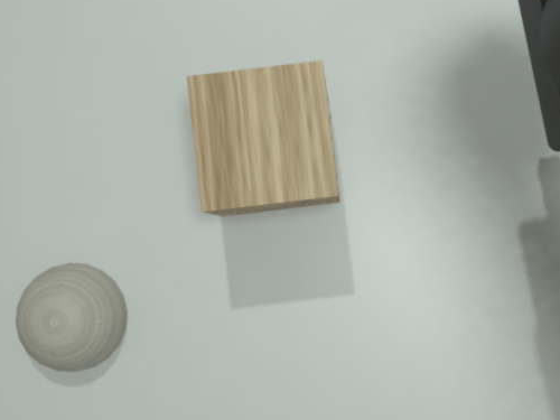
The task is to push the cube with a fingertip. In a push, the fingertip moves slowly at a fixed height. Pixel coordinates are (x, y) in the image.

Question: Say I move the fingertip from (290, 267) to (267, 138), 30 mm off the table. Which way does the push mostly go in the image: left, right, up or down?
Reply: up

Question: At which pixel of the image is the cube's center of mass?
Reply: (269, 144)

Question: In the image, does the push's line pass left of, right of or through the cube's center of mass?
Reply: Through it

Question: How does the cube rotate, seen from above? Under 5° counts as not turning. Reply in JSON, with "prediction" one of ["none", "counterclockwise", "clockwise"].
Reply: {"prediction": "none"}
